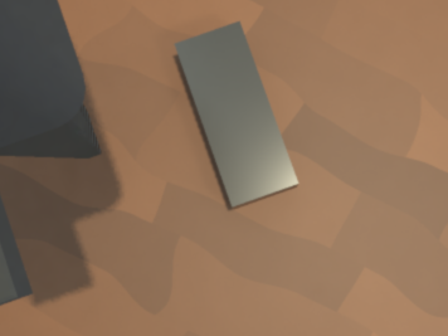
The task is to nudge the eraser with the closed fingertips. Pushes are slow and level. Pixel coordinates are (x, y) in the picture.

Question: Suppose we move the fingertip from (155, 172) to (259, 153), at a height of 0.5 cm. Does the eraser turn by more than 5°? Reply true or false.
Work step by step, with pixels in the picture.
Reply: In the picture, it goes mostly right.
The center of mass is at (237, 117).
The push's line passes below the center of mass.
Pushing right, below the center of mass, turns it counterclockwise.
Answer: true
